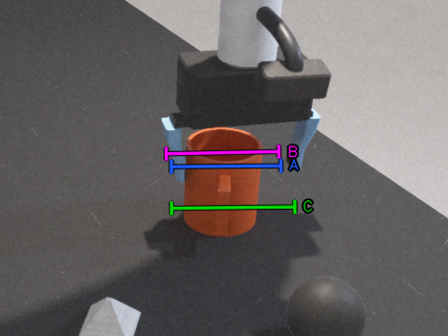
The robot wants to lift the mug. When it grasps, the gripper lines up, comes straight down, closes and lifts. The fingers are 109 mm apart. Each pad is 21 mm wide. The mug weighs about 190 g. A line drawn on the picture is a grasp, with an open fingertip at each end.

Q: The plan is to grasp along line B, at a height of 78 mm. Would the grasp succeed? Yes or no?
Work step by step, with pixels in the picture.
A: Open fingertips: (166, 153) and (278, 151)
Way in: clear.
The fingers overlap it by 5 mm from their tips.
Width at the pads: 73 mm
Once gripped, the pads press on it head-on.
Weight: about 190 g
Center of mass: (221, 189), 3 mm horizontally from the middle of where it's gripped
The pads can hold that.
Answer: Yes
